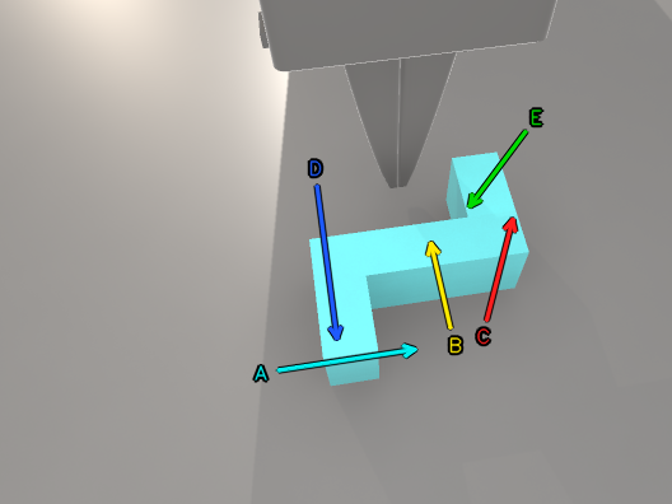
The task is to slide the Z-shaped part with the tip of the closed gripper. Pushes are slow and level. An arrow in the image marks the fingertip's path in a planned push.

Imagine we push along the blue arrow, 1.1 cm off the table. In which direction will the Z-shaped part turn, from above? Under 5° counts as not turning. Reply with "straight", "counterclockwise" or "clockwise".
counterclockwise
